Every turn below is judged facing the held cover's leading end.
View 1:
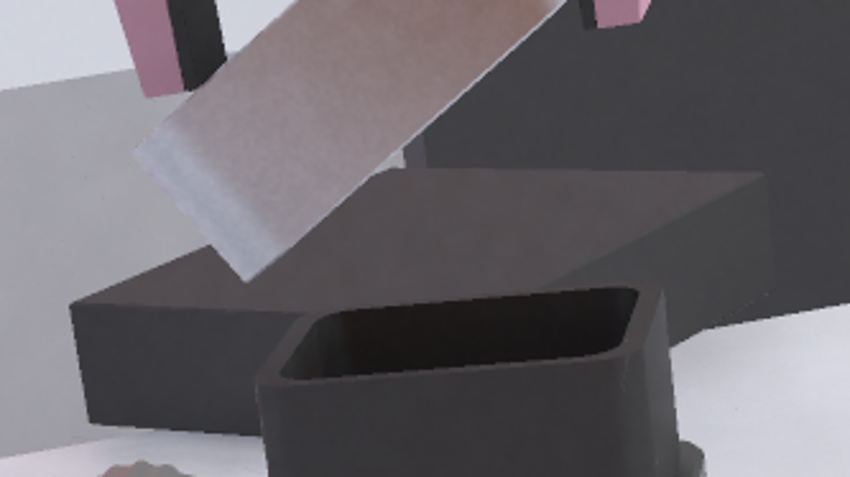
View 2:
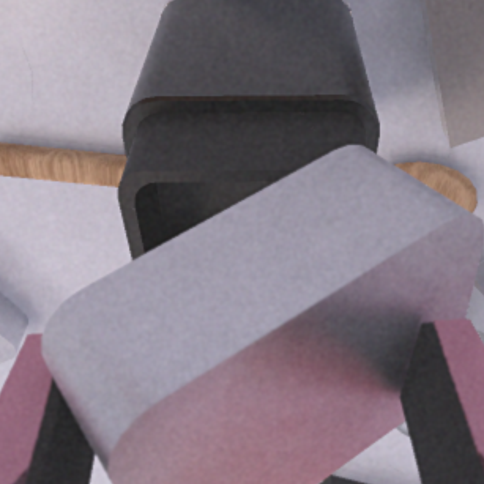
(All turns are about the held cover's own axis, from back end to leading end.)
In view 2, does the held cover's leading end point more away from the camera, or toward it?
away
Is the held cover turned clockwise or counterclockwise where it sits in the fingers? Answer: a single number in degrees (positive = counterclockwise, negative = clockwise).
-9
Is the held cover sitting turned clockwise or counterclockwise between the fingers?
clockwise
